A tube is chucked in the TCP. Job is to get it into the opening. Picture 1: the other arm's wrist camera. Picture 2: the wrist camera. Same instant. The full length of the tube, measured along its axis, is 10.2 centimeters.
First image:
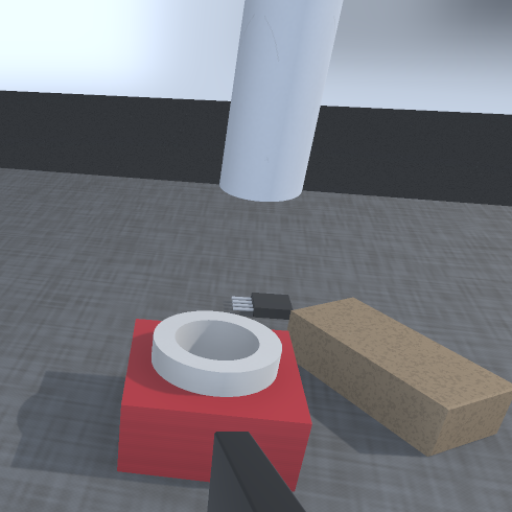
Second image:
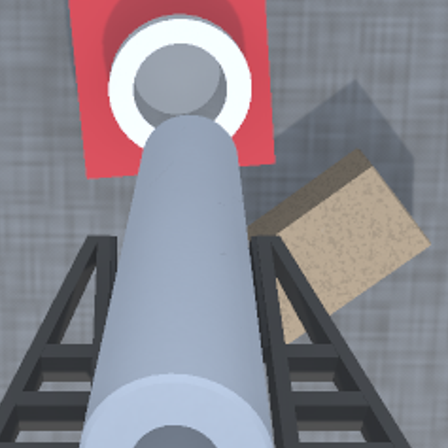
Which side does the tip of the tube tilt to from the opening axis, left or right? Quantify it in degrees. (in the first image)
0°

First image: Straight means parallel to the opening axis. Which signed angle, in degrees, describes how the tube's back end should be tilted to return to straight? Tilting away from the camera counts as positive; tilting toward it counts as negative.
+4°

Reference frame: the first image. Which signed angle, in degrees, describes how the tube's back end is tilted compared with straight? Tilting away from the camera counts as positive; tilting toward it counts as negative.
-4°
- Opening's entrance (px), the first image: (216, 339)
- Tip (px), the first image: (260, 186)
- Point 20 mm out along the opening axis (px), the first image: (226, 276)
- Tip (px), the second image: (189, 161)
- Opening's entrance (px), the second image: (180, 89)
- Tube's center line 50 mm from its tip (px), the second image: (185, 258)
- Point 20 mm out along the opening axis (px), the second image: (184, 108)
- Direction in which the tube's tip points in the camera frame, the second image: [0.07, -0.20, 0.98]
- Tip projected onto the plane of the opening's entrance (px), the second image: (180, 108)
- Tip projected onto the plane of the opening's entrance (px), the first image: (234, 341)

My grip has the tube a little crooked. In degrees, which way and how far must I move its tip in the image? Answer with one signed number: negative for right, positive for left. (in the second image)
4°

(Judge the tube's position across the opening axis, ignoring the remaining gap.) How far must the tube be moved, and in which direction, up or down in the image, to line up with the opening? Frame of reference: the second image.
5.1 mm up

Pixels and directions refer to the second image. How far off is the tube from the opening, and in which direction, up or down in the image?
5.1 mm down
